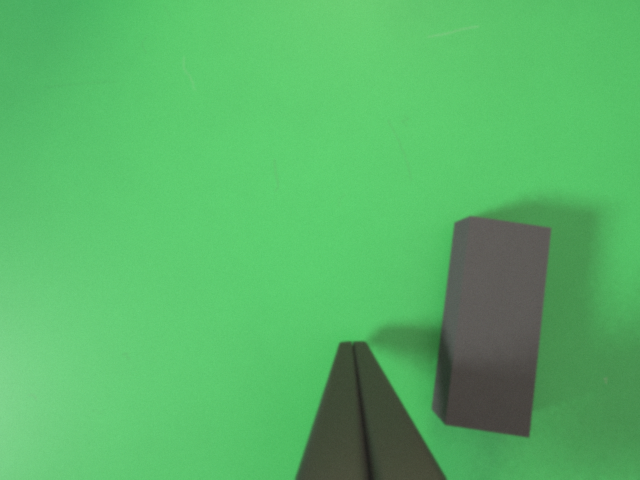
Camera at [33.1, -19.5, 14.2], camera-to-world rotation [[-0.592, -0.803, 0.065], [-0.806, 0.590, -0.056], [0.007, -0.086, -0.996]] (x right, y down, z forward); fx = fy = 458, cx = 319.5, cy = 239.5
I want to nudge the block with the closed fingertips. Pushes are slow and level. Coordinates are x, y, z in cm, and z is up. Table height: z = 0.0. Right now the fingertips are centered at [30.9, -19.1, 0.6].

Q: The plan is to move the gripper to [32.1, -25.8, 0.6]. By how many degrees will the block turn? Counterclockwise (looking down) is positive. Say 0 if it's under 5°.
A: -24
